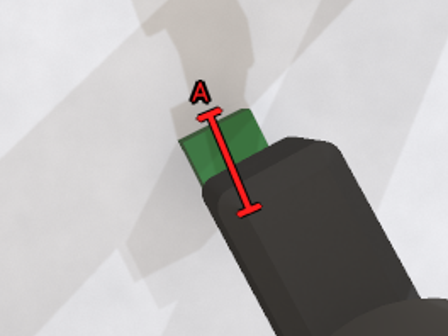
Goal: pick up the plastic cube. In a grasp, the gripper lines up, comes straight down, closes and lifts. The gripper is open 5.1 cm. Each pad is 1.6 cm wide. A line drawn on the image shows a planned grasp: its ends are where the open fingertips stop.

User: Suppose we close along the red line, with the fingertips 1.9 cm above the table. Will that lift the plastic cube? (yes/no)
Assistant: yes
